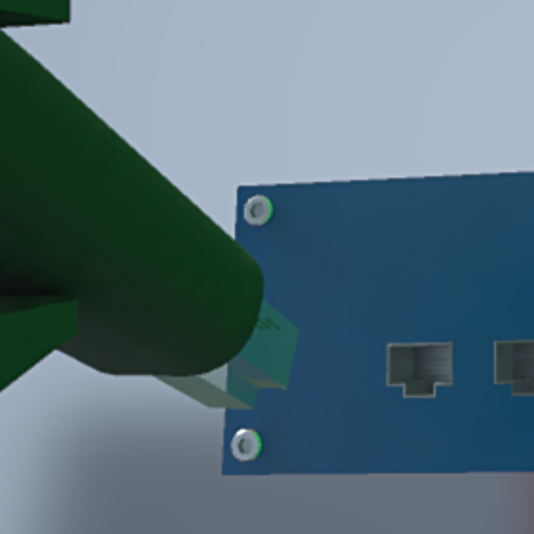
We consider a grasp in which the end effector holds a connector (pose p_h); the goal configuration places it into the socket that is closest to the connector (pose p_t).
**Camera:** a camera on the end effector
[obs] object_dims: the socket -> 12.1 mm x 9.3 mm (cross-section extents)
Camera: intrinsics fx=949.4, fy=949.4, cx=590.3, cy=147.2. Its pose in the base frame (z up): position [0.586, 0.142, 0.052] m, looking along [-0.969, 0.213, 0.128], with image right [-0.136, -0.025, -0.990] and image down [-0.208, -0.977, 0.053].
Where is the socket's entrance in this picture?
[419, 364]
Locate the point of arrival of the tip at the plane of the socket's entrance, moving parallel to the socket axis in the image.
[446, 355]
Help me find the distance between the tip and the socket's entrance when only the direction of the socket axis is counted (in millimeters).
79 mm
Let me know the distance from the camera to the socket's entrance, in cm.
18.9 cm
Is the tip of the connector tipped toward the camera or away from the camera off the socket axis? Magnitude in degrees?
0°
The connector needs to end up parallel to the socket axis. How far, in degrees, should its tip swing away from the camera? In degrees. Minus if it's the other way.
0
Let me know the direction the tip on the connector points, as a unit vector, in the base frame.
[-0.95, -0.31, 0.00]
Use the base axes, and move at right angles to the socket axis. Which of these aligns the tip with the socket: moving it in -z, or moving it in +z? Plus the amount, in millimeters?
+z, 5 mm
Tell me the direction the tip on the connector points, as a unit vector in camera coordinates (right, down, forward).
[0.14, 0.50, 0.85]
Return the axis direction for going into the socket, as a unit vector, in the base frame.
[-1.00, 0.00, 0.00]
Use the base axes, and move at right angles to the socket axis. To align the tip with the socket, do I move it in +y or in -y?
-y
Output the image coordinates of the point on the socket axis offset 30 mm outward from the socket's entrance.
[361, 366]
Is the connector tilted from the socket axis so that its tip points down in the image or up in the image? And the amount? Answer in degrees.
Down, 18°
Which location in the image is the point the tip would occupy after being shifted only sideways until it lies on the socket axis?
[199, 373]
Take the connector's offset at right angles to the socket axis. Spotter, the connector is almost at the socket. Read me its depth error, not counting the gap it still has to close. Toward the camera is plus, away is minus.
+5 mm
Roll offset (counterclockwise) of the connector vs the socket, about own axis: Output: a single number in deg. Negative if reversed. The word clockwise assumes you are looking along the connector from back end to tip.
-2
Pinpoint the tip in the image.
[244, 359]
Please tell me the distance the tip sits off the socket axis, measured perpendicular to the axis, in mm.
5 mm
